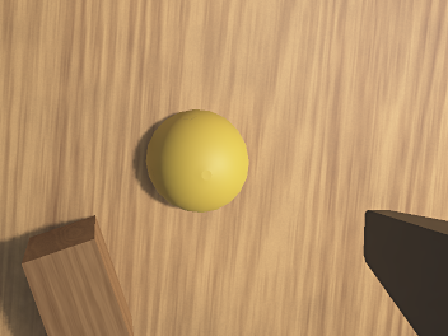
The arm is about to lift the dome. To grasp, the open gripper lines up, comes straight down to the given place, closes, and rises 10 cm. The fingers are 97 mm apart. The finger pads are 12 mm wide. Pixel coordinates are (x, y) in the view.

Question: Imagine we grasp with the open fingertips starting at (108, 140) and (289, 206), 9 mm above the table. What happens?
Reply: It's held firmly, and lifts cleanly.
